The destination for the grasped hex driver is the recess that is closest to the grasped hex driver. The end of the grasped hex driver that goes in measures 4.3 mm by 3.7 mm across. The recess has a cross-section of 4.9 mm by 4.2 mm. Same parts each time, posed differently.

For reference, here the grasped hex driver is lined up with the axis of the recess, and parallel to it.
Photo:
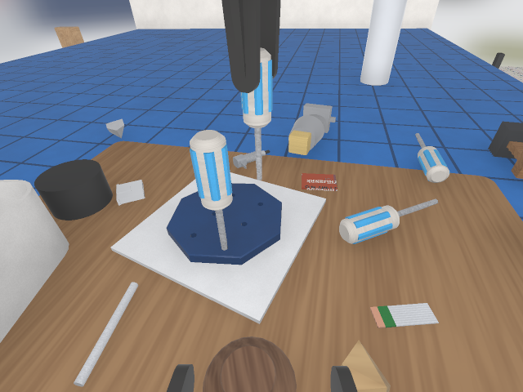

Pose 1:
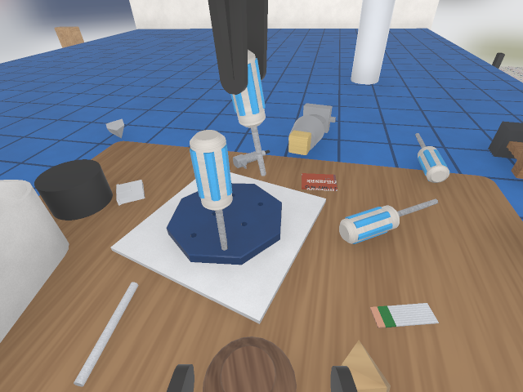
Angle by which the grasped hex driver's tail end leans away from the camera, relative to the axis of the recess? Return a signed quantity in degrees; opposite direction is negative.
-2.6
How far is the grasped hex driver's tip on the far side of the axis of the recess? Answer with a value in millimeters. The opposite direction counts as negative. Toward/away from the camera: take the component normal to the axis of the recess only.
+6.5
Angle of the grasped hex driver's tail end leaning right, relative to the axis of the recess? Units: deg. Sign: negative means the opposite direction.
-8.2
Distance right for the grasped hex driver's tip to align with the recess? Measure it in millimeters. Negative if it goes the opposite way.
-3.1
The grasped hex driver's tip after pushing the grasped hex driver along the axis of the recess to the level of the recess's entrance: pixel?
(264, 198)

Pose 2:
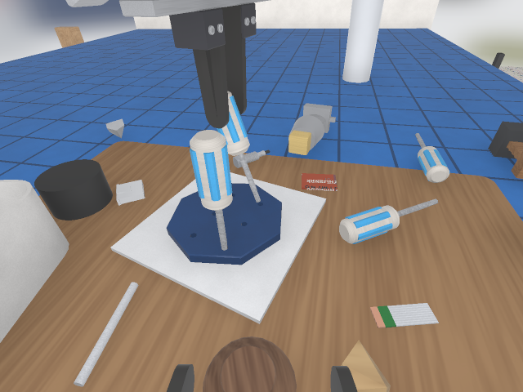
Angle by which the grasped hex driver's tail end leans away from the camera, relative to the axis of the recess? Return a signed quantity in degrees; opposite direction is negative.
+12.1
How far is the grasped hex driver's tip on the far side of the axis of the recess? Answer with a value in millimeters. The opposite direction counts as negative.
+2.7
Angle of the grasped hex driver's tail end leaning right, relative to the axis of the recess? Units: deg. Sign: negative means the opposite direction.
-16.7
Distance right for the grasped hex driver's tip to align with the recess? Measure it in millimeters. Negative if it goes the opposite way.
+1.4
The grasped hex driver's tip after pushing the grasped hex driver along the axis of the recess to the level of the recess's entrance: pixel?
(258, 202)

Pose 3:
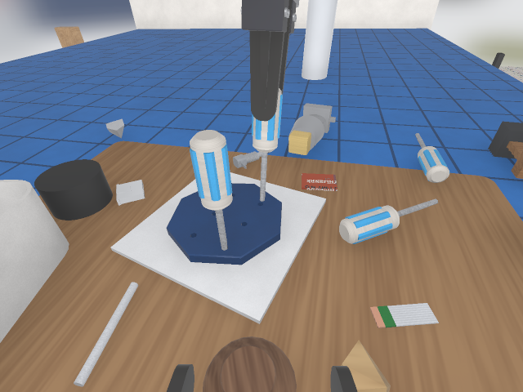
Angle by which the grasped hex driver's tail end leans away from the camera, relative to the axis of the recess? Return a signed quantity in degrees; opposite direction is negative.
+7.7
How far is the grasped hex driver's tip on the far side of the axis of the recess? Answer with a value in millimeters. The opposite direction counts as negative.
+3.2
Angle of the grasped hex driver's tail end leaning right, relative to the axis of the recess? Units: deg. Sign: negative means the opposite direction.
+4.2
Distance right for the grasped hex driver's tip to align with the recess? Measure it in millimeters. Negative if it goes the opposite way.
-1.4
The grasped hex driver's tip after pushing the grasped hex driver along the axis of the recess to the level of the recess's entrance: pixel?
(262, 201)

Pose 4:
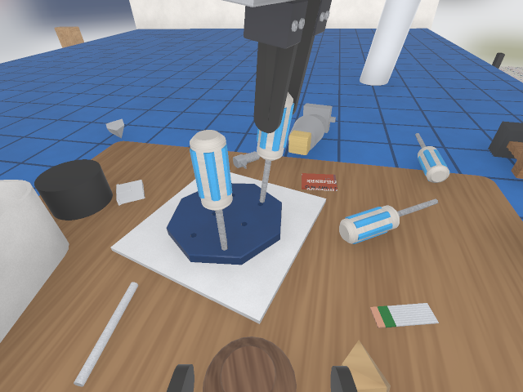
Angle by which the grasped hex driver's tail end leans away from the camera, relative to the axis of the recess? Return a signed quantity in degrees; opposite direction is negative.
-4.5
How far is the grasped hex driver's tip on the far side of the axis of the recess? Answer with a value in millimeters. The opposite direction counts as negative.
-0.7
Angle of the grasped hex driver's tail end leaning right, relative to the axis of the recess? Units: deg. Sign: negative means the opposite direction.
+8.0
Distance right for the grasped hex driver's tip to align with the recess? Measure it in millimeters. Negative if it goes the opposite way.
-1.2
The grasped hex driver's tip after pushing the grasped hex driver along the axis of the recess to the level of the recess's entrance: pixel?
(262, 204)

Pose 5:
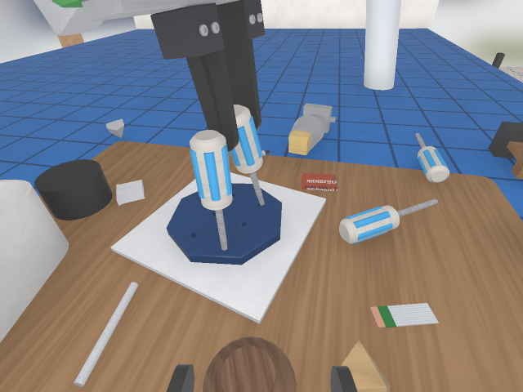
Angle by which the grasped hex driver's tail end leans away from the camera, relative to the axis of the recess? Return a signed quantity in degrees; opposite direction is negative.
-14.6
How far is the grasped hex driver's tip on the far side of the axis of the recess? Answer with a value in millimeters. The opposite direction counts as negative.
-2.7
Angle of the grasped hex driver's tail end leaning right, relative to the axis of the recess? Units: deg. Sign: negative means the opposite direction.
-9.6
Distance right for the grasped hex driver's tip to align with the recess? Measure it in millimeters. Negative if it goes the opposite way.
-1.4
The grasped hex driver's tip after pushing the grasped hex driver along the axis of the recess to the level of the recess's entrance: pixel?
(262, 206)

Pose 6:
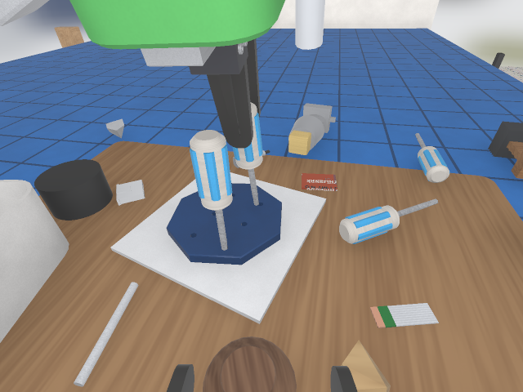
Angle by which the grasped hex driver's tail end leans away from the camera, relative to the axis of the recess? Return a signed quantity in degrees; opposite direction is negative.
-11.0
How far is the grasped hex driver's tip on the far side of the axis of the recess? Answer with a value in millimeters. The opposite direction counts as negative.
-0.9
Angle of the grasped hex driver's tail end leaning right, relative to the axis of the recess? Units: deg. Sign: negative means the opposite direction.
-4.1
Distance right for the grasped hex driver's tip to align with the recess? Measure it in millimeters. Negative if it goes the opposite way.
+3.1
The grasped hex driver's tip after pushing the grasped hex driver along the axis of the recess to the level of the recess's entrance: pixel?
(256, 205)
